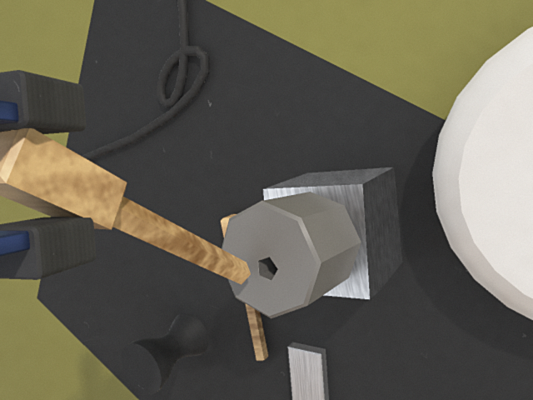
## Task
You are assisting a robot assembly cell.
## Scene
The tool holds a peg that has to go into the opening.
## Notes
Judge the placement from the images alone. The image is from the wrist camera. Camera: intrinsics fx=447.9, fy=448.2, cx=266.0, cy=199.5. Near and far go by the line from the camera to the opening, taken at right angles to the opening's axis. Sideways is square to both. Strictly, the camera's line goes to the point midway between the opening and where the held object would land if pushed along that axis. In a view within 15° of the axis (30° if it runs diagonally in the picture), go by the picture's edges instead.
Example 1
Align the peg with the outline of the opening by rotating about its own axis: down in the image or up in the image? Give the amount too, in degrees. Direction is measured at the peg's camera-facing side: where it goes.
up, 2°
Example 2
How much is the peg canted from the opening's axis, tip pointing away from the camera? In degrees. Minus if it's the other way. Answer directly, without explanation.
13
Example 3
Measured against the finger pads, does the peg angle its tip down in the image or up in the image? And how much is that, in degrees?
down, 28°
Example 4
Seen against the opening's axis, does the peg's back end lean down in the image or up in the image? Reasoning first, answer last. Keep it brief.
Tip at (240, 273)
50 mm back along its center line: (119, 213)
If it were straight, that would be at (103, 329)
The difference has a component of 100.3 px up in the image
At about 4.7 px/mm, that's 100.3 / 4.7 = 21.3 mm
Its back end leans asin(21.3 / 50) = 25° that way, so its tip points down in the image
Final answer: up
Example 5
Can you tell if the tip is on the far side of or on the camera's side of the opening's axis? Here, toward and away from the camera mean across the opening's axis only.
far side
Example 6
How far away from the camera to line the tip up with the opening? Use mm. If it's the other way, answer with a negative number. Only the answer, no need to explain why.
-6.0
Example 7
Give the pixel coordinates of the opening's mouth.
(266, 268)
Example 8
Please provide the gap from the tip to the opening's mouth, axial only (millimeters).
5.0 mm
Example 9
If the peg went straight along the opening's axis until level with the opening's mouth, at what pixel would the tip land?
(250, 269)
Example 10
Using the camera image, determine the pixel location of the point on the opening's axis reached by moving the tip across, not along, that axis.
(258, 272)
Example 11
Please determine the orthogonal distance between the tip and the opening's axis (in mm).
6.3 mm
